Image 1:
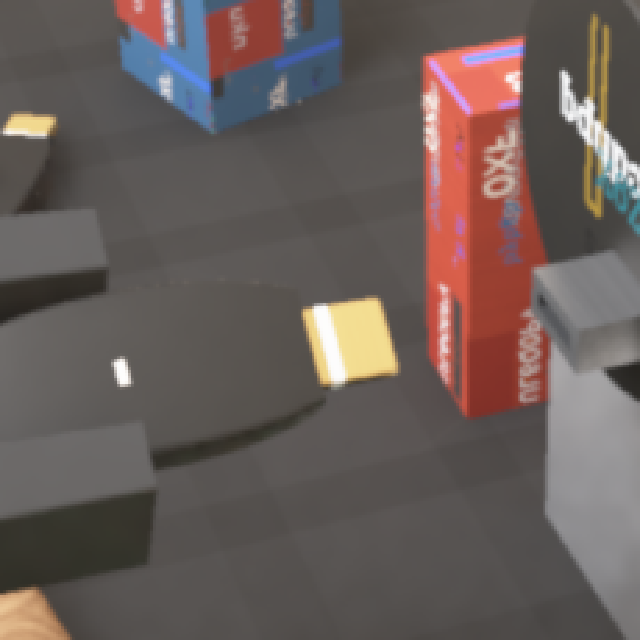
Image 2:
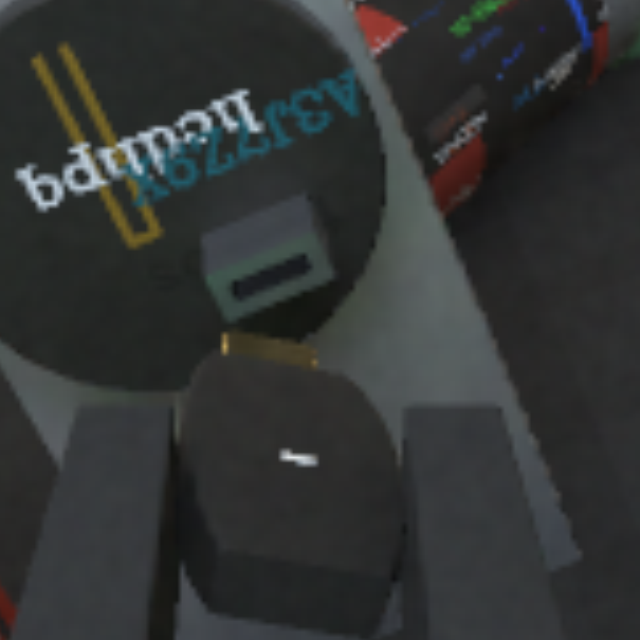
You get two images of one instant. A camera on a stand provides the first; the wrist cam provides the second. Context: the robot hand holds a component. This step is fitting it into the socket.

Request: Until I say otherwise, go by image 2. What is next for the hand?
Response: Tilt the component's back end 5.1° farther from the camera, pivoting on its tip. Twist it 36.8° counterclockwise, as seen from its back end. Move the component 1 mm right and 4 mm farther from the camera. Then guide it straight in.
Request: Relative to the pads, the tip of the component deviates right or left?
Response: left
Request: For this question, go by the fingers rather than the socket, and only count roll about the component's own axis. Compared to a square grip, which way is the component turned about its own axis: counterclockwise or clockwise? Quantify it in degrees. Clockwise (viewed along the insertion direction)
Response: 13.4° clockwise
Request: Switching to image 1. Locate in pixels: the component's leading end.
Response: (385, 337)
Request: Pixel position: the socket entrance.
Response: (554, 321)
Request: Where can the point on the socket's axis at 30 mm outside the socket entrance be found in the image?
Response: (352, 369)
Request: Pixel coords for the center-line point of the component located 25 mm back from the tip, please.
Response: (209, 368)
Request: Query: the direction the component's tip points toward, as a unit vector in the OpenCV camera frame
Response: [0.93, -0.15, 0.35]
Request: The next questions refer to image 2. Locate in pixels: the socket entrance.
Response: (270, 277)
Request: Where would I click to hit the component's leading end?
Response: (268, 347)
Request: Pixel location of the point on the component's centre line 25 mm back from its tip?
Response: (280, 443)
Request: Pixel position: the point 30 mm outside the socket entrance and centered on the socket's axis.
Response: (286, 392)
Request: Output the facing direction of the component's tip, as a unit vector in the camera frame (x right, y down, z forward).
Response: [-0.08, -0.39, 0.92]
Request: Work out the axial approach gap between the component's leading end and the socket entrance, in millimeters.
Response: 25
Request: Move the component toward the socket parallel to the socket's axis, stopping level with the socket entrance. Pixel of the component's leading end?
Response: (256, 255)
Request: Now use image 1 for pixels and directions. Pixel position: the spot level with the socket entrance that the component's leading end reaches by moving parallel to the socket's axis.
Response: (553, 297)
